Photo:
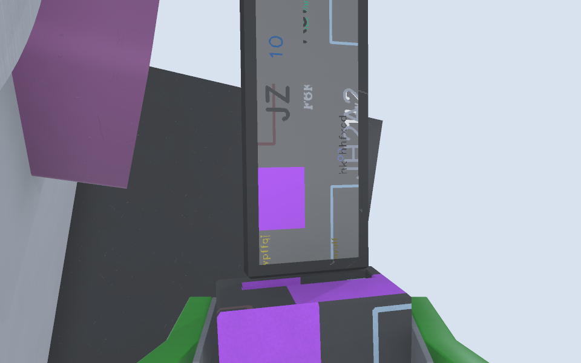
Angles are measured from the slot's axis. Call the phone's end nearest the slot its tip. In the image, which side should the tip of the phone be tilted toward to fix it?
Right

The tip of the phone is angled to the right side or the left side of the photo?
It is angled to the left side.

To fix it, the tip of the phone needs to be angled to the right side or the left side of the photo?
It needs to be angled to the right side.

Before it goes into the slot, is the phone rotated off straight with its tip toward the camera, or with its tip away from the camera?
It's rotated with its tip toward the camera.

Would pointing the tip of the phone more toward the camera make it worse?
Yes

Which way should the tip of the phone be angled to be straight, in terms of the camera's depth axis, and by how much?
Away from the camera, 2°

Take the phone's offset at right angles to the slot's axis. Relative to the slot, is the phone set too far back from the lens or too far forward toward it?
Too far back from the lens, 3.2 mm.

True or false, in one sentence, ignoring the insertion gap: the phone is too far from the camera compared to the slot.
True, it is too far from the camera.

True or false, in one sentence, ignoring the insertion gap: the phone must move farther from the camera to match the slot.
False, it must not move farther from the camera.
